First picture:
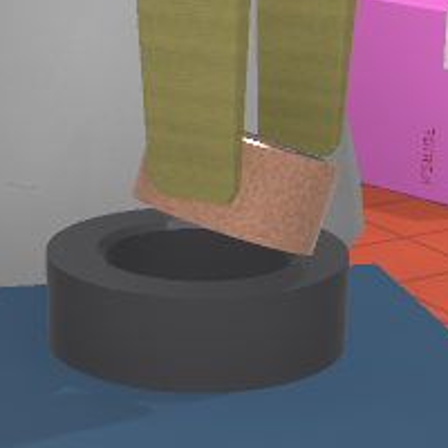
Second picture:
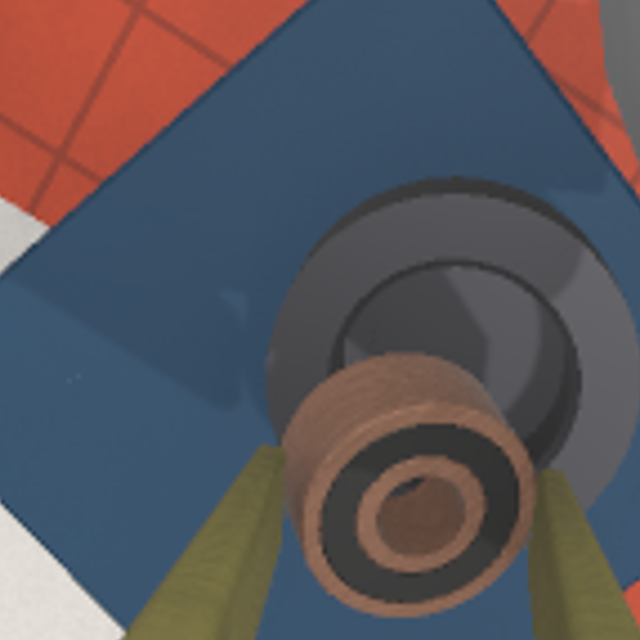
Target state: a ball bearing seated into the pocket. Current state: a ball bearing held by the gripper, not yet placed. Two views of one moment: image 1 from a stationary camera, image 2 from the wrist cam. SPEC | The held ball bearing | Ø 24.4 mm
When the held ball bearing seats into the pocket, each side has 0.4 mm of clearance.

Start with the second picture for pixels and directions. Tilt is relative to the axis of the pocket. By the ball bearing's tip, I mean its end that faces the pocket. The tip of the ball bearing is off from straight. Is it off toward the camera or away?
toward
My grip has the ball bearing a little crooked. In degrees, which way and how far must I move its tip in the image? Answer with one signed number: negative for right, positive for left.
-17°
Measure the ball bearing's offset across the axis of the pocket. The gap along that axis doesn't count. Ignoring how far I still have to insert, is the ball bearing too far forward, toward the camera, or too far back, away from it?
It's too far back.
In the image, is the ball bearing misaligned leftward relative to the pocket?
Yes
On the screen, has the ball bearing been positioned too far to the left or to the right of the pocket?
It has been positioned too far to the left.
